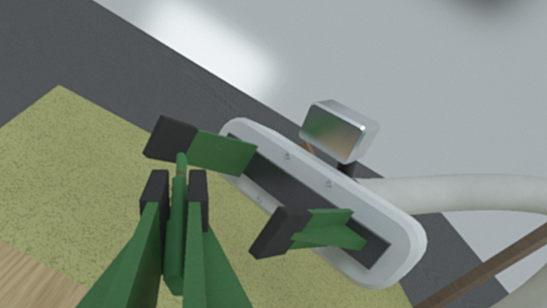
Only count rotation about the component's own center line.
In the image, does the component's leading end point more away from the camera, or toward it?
away
